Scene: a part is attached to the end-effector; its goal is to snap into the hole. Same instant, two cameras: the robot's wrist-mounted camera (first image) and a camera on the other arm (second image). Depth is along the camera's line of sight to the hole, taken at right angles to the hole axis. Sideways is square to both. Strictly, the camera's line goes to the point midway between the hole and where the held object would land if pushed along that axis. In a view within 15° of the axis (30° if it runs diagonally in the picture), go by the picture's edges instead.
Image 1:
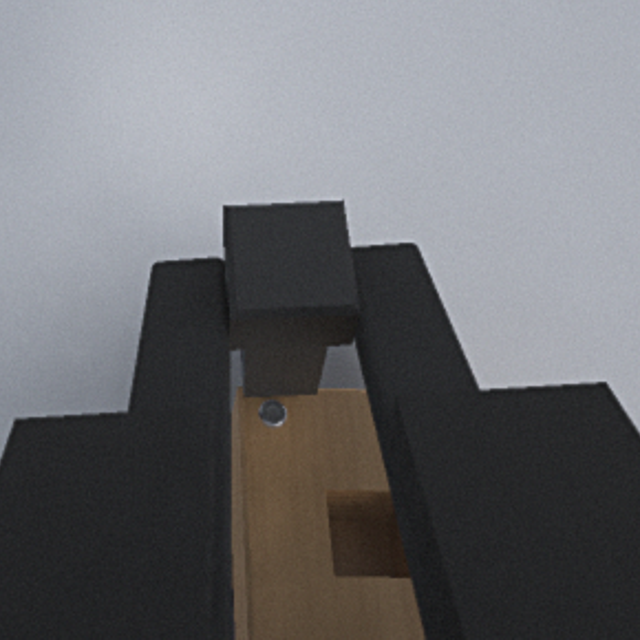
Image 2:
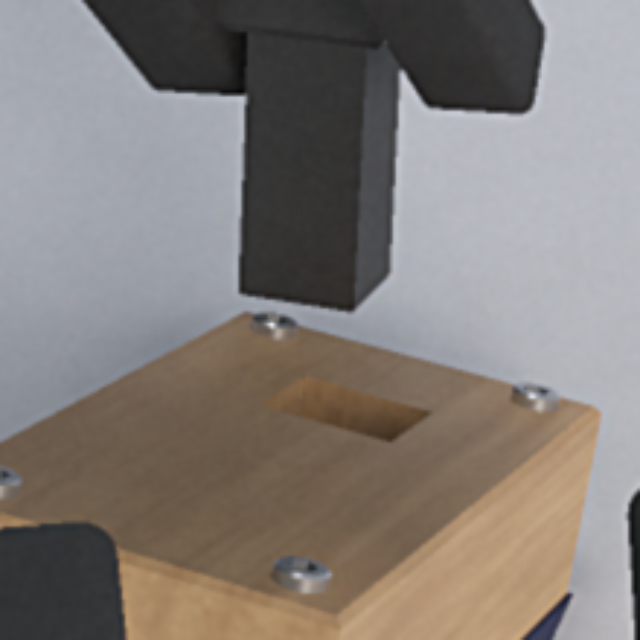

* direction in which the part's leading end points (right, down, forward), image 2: [-0.02, 0.97, 0.25]
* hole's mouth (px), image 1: [371, 532]

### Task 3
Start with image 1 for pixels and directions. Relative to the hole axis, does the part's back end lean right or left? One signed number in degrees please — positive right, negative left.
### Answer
-2
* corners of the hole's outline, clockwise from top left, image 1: [325, 489], [405, 491], [419, 578], [334, 576]
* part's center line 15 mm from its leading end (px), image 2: [321, 144]
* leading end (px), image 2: [314, 286]
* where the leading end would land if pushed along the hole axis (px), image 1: [274, 370]
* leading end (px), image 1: [276, 361]
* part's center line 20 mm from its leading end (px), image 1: [282, 315]
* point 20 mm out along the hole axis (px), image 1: [400, 484]
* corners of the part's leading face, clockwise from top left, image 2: [237, 295], [276, 259], [390, 277], [354, 314]

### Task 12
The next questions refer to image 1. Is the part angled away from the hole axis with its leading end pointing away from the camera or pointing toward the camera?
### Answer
away

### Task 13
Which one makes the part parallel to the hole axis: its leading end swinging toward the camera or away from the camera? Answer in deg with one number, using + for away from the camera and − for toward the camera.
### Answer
-9
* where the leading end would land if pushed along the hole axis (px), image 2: [308, 319]

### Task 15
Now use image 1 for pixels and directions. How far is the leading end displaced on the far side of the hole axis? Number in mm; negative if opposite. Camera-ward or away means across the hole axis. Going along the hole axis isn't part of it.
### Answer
18.0

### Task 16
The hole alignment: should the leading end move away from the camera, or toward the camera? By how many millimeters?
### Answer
18.0 mm toward
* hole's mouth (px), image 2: [347, 408]

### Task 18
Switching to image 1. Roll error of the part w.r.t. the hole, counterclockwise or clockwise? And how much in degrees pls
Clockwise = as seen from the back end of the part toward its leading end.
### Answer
2° counterclockwise

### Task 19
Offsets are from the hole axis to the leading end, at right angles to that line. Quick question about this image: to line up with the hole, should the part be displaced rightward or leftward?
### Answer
It should be displaced rightward.

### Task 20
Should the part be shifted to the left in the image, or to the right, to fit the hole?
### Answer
It should be shifted to the right.
